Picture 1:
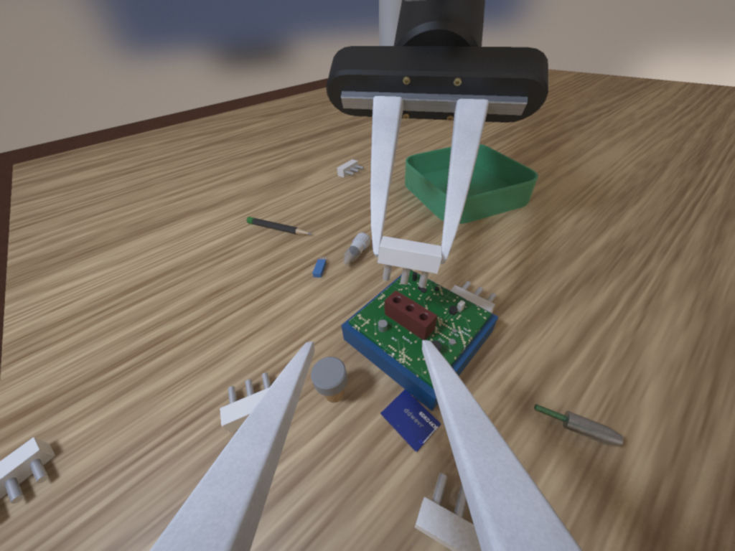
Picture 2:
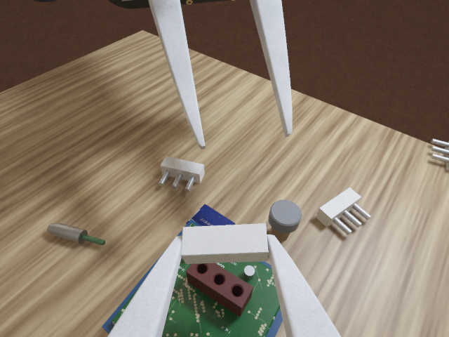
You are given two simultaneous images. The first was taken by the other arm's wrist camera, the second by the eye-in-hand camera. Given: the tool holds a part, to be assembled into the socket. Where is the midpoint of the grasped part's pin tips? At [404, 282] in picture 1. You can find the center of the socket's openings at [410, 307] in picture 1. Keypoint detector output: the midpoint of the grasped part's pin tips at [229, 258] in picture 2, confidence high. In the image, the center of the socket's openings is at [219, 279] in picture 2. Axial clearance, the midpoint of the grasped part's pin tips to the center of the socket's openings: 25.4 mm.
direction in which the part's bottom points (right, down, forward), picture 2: [0.10, 0.55, 0.83]
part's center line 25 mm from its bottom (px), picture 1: [410, 249]
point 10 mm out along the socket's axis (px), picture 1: [410, 298]
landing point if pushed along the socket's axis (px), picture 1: [402, 307]
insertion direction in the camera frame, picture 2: [-0.01, 0.67, 0.74]
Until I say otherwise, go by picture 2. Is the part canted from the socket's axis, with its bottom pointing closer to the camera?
no
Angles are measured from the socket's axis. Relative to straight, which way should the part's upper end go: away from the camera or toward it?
Its upper end should go away from the camera.
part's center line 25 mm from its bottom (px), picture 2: [224, 241]
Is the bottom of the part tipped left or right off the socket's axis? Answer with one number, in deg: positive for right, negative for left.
6
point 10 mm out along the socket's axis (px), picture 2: [219, 271]
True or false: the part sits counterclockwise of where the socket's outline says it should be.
True.
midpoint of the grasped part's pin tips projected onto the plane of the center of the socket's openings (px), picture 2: [228, 278]
